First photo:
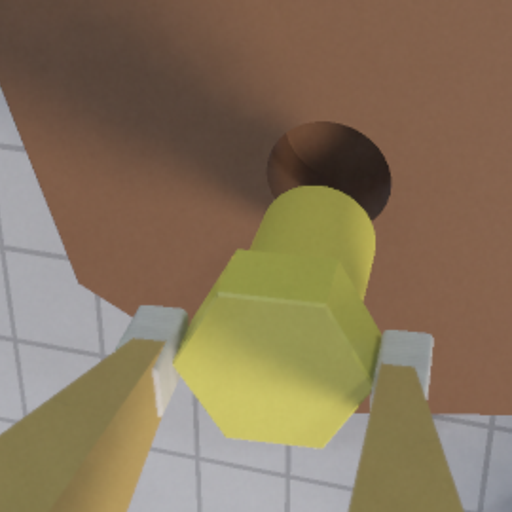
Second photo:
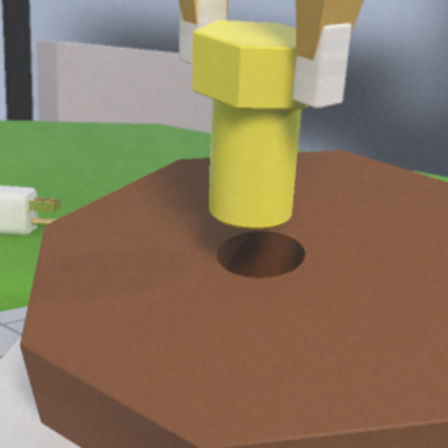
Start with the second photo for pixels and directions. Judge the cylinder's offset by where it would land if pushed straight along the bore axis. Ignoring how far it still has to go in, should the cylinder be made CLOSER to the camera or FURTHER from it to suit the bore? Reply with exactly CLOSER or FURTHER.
FURTHER
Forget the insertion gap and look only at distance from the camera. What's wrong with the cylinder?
Too close to the camera.
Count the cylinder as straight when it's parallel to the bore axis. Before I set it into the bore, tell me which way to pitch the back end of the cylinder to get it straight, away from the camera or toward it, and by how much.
Toward the camera by 5°
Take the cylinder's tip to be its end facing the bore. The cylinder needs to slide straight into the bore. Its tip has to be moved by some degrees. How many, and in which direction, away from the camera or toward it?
5 degrees, away from the camera.
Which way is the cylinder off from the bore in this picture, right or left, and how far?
Left, 2.9 mm
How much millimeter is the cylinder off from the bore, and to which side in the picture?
2.9 mm to the left
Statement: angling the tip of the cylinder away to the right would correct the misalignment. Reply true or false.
true
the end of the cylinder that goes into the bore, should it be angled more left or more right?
right
